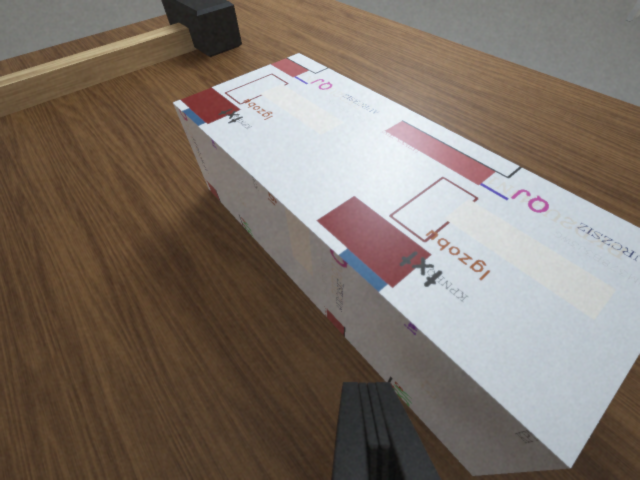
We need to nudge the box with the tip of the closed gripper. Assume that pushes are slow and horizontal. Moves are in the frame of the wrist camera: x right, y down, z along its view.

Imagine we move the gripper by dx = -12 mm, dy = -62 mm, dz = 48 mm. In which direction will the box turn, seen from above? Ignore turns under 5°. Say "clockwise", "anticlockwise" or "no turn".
no turn

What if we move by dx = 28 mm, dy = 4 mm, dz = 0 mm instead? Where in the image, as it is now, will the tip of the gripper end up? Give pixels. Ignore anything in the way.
(462, 435)

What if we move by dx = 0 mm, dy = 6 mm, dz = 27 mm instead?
(356, 394)
